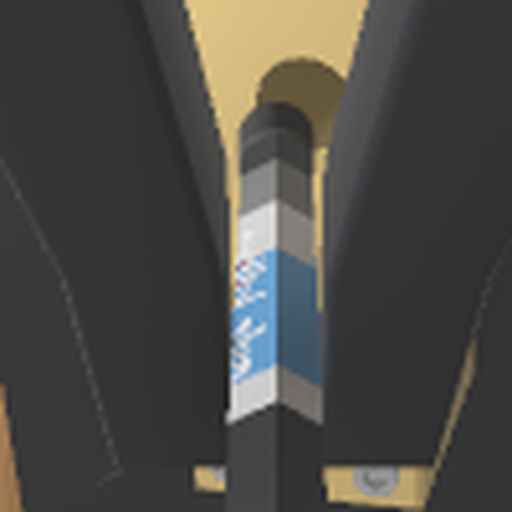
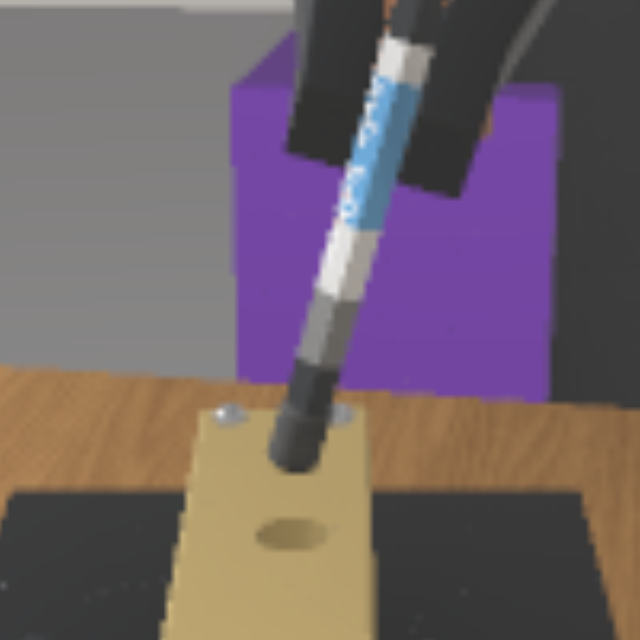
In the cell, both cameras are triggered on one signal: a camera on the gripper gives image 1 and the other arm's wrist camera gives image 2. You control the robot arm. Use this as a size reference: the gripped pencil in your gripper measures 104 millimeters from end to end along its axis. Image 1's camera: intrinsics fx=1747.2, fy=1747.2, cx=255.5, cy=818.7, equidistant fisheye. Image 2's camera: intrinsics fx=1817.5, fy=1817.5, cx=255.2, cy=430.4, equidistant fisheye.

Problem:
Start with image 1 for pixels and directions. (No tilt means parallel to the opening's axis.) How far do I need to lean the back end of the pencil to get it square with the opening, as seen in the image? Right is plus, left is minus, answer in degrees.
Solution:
-15°
